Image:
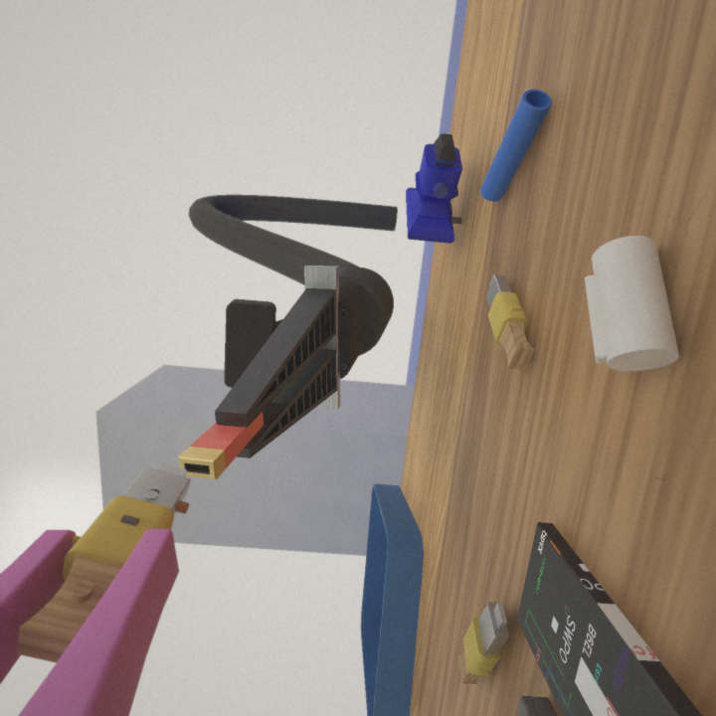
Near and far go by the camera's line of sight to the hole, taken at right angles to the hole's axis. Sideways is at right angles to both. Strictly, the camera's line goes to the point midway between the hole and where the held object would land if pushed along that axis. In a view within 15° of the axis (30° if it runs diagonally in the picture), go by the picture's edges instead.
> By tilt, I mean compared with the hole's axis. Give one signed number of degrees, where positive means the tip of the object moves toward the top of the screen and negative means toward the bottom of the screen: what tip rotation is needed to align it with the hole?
-8

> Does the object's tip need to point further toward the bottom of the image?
Yes

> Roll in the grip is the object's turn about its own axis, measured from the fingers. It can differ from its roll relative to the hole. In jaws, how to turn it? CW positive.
-19°

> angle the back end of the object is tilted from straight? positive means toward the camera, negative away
+7°

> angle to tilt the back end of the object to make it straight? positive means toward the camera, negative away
-7°

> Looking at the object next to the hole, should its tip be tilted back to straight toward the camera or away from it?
Its tip should be tilted back toward the camera.

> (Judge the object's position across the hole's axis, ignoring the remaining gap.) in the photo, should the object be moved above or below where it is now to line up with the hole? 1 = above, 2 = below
2

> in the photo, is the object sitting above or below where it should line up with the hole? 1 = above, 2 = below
1

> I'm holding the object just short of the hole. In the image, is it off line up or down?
up

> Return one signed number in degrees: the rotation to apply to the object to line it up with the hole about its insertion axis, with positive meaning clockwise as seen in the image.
-19

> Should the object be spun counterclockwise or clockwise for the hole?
Counterclockwise

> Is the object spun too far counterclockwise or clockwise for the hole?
Clockwise
